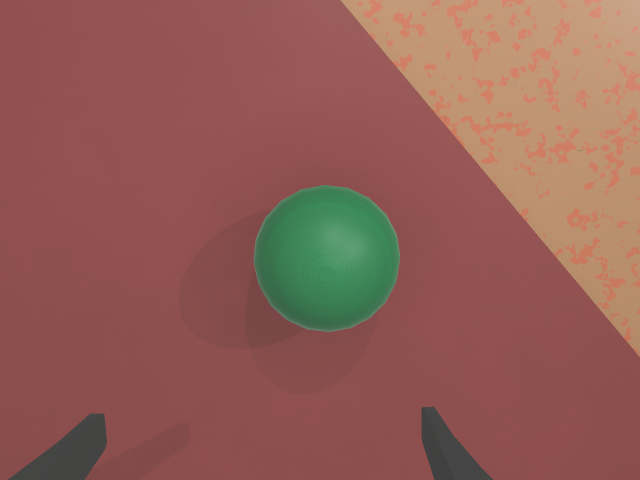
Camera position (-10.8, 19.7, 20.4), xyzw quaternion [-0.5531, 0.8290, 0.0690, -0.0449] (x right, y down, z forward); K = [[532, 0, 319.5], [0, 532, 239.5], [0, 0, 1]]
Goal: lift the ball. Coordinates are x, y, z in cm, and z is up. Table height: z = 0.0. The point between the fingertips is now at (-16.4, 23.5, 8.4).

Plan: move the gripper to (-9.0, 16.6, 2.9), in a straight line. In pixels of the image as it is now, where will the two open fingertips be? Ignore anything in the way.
(268, 63) and (512, 57)

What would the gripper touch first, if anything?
Nothing

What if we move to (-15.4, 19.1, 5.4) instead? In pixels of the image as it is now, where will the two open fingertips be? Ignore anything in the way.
(269, 293) and (533, 287)

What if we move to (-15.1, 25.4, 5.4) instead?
(68, 364) and (327, 359)
